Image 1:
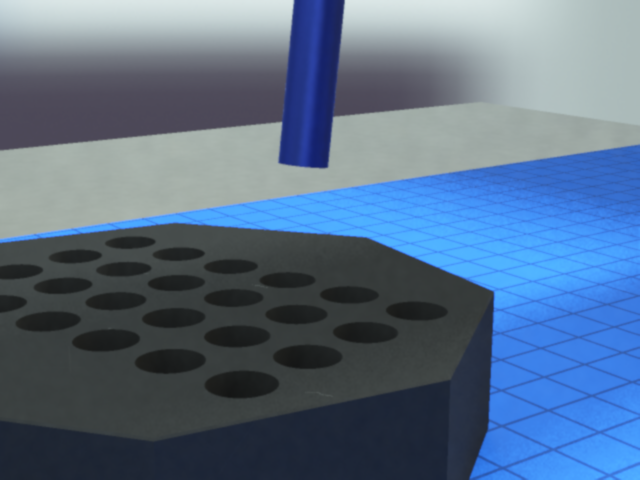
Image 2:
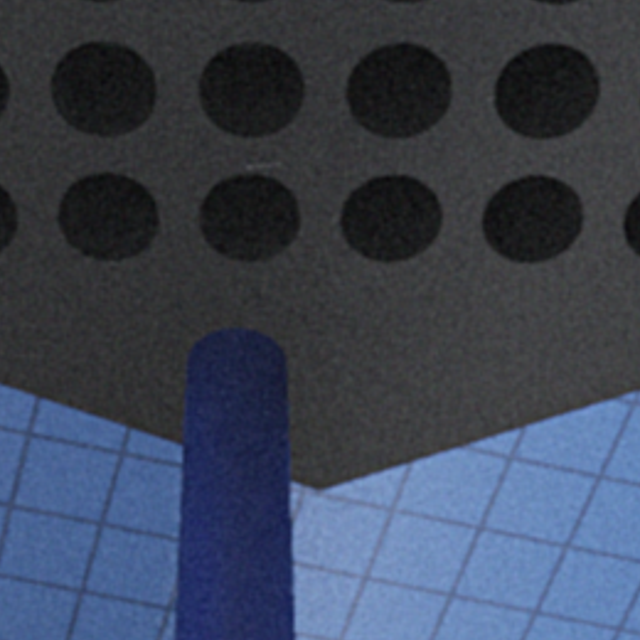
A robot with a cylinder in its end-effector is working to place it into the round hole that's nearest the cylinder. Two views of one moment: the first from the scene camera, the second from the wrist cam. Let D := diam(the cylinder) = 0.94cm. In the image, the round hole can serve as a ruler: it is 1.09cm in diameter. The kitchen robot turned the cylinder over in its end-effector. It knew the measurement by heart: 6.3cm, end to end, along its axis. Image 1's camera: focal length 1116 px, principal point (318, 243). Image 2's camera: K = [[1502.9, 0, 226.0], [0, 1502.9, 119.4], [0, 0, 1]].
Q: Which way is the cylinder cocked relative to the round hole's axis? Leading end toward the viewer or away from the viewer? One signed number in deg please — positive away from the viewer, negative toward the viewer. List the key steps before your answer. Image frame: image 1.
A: If it were straight, the cylinder would be seen about 80° from end-on
It's seen about 86° from end-on
Its back end leans 86 - 80 = 6° away from the viewer, so its leading end points toward the viewer
So: -6
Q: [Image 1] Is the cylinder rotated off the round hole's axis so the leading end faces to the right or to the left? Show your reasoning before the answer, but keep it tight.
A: Leading end at (303, 165)
20 mm back along its center line: (313, 57)
If it were straight, that would be at (303, 57)
The difference has a component of 10.7 px to the right
At about 5.42 px/mm, that's 10.7 / 5.42 = 2.0 mm
Its back end leans asin(2.0 / 20) = 6° that way, so its leading end points to the left
So: left
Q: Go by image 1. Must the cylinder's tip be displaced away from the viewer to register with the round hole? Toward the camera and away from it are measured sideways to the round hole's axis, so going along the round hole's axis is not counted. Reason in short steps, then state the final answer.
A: Image 1: leading end at (303, 165), round hole at (287, 280)
Image 2: leading end at (236, 365), round hole at (249, 218)
Let g be the gap along the axis, d the offset away from image 1's camera, and s the offset to the right in image 1
s ≈ 3.0 mm
In image 1 it looks 21.6 mm out along the axis: 0.96 g + 0.28 d = 21.6
In image 2 it looks -1.5 mm across the axis (right is positive): 0.63 d - 0.78 s = -1.5
Solving: g = 22.1 mm, d = 1.3 mm
So: no
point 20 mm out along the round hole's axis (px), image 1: (287, 177)
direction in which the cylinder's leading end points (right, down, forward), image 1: [-0.10, 0.98, 0.14]
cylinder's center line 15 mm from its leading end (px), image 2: (235, 489)
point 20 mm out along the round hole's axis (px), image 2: (252, 326)
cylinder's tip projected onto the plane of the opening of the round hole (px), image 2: (236, 242)
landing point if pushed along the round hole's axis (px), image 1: (303, 278)
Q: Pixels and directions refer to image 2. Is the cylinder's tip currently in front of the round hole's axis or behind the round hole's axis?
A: behind
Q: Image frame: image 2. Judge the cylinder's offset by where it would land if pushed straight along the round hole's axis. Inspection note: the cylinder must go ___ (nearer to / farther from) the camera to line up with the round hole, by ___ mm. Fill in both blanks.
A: Nearer to, 2.9 mm
